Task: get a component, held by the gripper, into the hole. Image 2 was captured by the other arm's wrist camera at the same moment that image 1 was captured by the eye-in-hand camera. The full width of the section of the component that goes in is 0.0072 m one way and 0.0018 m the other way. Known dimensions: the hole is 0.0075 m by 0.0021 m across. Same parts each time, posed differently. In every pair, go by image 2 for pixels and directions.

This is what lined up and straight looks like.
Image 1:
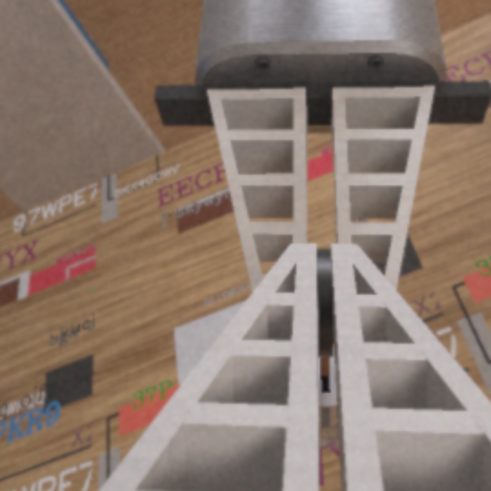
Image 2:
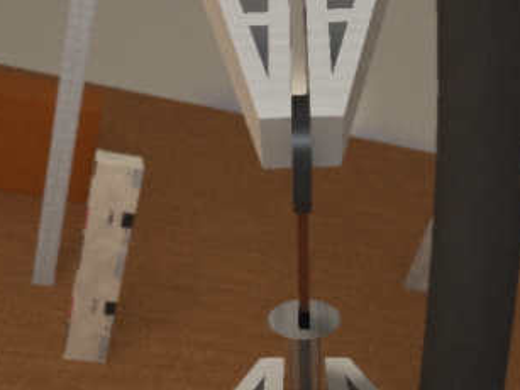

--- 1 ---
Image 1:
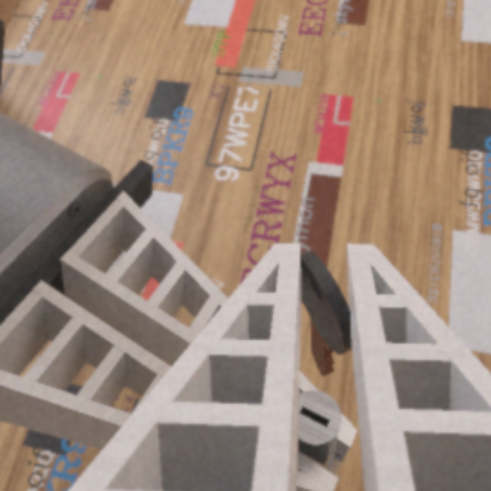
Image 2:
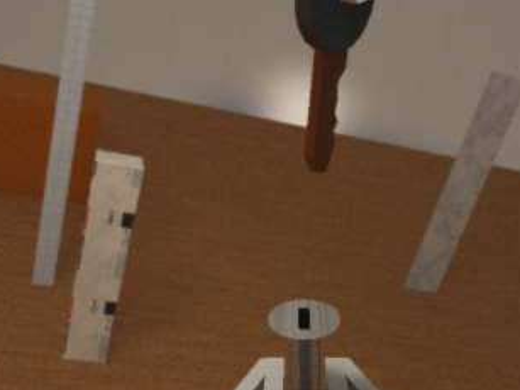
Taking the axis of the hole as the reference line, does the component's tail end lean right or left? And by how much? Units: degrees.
Right, 6.2 degrees
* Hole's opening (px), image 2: x=304, y=318
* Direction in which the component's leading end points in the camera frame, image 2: [-0.06, 0.92, 0.39]

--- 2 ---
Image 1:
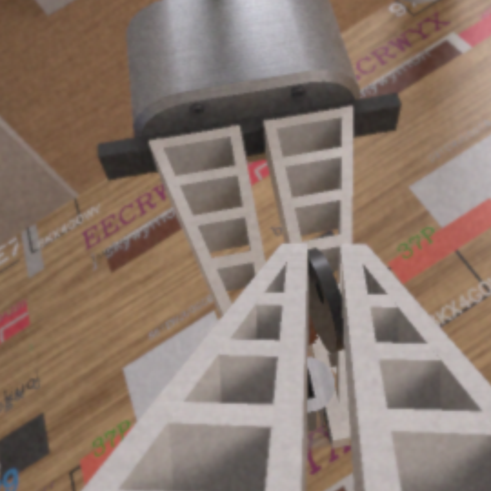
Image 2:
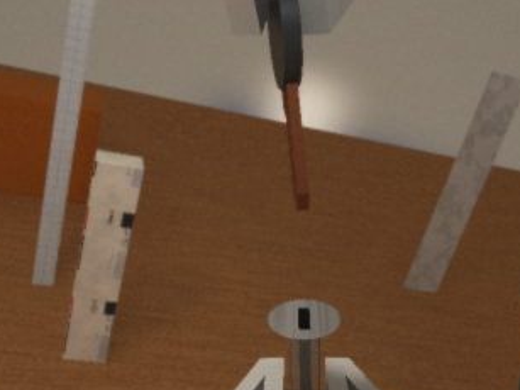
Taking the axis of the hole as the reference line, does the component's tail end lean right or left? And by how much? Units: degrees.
Left, 4.9 degrees
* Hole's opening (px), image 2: x=304, y=318
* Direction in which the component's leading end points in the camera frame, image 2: [0.12, 0.98, 0.14]

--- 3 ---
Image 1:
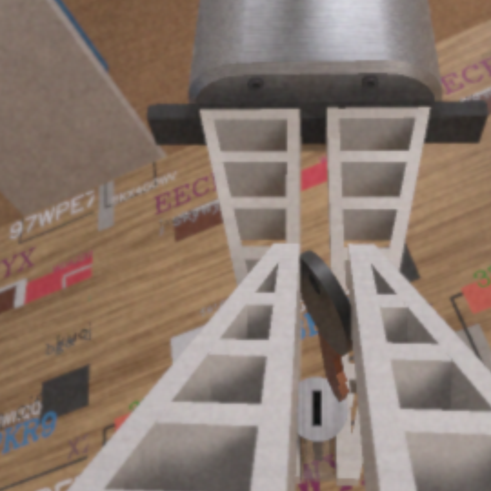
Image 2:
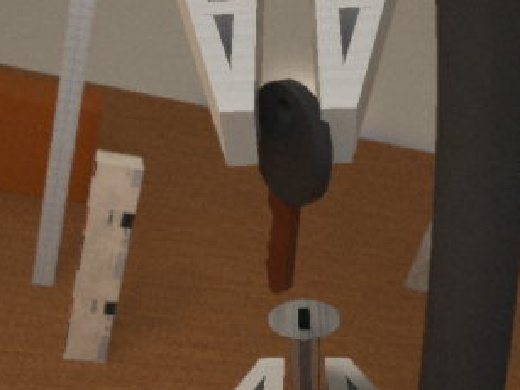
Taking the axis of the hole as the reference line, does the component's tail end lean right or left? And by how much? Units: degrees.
Right, 5.8 degrees
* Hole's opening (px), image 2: x=304, y=318
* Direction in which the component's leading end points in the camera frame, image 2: [-0.04, 0.83, 0.56]

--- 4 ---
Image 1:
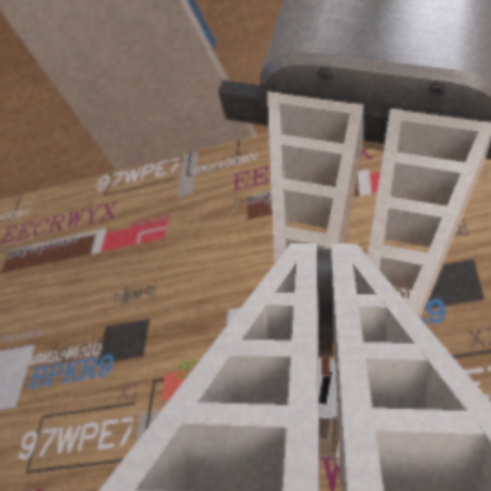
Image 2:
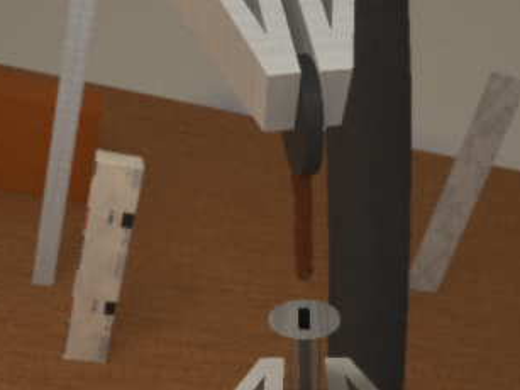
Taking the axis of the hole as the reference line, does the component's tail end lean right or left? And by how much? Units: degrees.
0.0 degrees
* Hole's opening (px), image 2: x=304, y=318
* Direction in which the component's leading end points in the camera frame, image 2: [0.05, 0.92, 0.39]

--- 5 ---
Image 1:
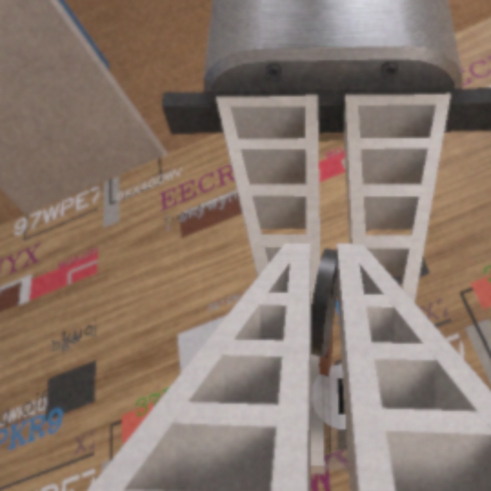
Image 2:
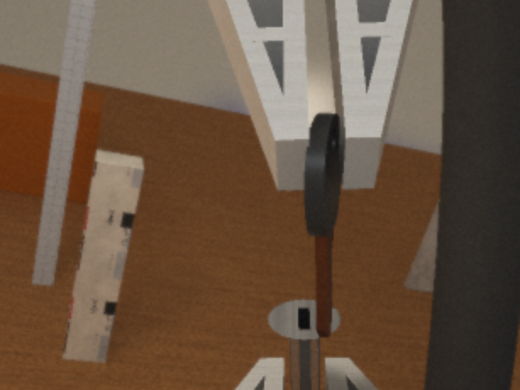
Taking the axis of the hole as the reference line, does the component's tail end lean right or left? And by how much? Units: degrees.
0.0 degrees
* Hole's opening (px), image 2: x=304, y=318
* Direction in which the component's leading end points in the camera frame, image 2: [0.05, 0.92, 0.39]
